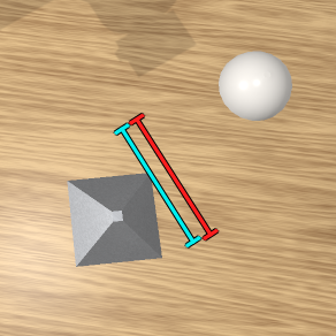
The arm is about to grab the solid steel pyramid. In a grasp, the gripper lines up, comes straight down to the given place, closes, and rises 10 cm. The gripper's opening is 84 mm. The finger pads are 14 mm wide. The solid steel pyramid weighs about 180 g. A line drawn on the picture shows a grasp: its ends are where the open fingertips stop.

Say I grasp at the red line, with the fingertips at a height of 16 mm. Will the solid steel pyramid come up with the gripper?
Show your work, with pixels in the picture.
Open fingertips: [136, 119] and [210, 234]
Way in: clear.
Between the pads: nothing. They close 26 mm to the side of it.
Answer: No.
